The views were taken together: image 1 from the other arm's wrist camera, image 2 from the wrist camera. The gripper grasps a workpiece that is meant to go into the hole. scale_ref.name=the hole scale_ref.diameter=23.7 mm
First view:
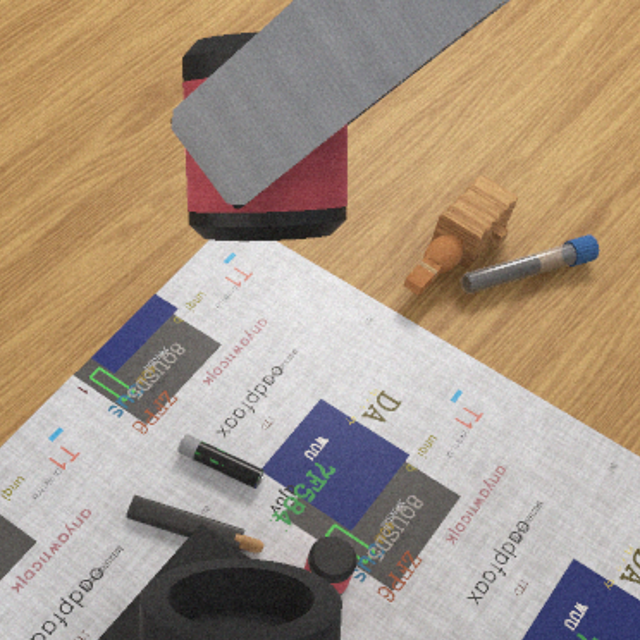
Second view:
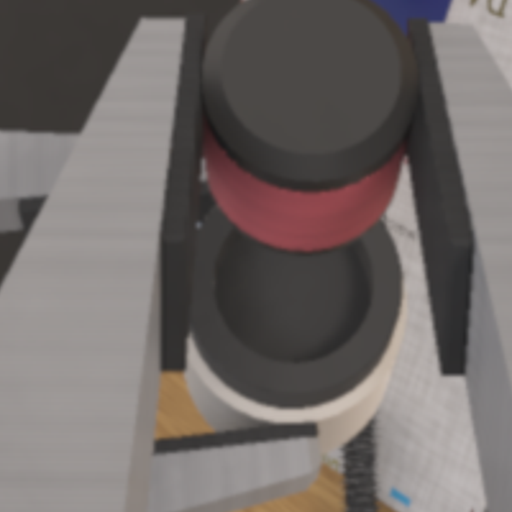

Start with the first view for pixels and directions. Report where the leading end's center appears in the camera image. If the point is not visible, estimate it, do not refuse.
[267, 235]

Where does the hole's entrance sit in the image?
[240, 596]

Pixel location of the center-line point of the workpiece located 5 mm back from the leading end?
[266, 199]

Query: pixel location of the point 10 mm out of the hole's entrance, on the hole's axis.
[241, 538]

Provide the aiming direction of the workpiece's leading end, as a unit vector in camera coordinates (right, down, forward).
[0.03, 0.95, 0.32]

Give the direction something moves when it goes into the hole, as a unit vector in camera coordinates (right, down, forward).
[0.00, 0.95, 0.32]

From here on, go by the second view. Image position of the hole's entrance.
[293, 279]

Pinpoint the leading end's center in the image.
[301, 165]

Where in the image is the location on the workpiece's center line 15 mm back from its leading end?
[307, 112]

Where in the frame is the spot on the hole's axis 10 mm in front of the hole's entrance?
[295, 259]

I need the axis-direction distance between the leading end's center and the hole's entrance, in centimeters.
5.66

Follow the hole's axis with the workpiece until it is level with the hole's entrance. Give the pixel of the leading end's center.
[289, 301]

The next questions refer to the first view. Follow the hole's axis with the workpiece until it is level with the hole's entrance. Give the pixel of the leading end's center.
[259, 598]

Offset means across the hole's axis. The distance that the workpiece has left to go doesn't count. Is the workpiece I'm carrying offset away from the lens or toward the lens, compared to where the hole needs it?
It's offset toward the lens.

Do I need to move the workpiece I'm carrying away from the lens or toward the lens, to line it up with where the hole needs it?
I need to move it away from the lens.

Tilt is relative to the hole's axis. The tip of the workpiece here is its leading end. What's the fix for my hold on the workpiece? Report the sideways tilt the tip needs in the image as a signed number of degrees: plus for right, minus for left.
-2°

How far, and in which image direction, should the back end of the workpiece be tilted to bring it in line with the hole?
2° to the right

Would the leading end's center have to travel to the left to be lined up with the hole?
yes

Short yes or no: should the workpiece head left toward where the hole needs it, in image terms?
Yes

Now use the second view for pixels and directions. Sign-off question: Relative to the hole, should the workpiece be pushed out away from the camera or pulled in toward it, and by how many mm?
Out away from the camera, 3.2 mm

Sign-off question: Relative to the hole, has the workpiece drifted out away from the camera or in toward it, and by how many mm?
In toward the camera, 3.2 mm
